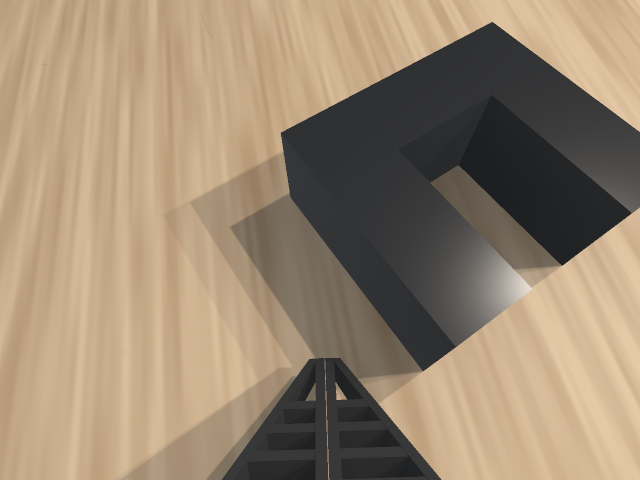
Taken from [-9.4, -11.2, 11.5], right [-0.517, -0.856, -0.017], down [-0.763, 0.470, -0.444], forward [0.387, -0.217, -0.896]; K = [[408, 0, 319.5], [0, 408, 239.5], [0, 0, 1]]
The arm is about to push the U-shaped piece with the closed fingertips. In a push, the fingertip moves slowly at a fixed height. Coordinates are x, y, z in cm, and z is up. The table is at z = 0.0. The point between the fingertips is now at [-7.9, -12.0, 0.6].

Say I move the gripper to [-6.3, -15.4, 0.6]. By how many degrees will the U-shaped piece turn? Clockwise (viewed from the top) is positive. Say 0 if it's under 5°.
0

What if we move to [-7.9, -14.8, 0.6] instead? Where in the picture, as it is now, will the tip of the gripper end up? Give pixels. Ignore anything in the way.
[412, 311]

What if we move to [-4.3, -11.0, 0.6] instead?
[228, 276]
